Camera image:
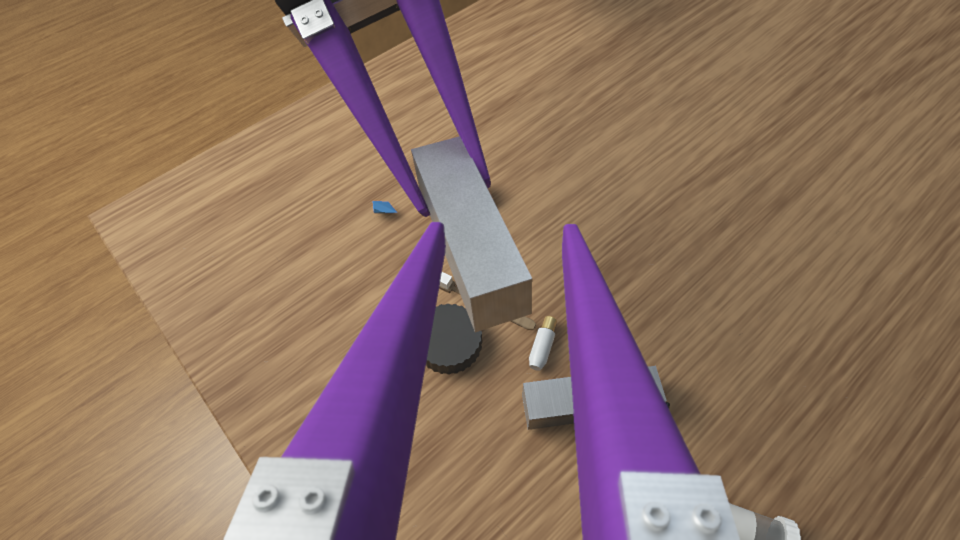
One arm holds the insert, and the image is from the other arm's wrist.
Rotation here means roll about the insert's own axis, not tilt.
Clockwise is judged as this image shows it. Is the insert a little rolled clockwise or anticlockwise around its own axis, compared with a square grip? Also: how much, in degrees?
clockwise, 13 degrees
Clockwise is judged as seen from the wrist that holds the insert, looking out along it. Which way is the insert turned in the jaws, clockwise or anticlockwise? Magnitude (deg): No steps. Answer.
anticlockwise, 13 degrees
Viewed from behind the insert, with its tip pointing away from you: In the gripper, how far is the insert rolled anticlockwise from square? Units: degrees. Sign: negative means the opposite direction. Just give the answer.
13
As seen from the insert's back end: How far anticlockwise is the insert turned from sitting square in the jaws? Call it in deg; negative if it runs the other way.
13
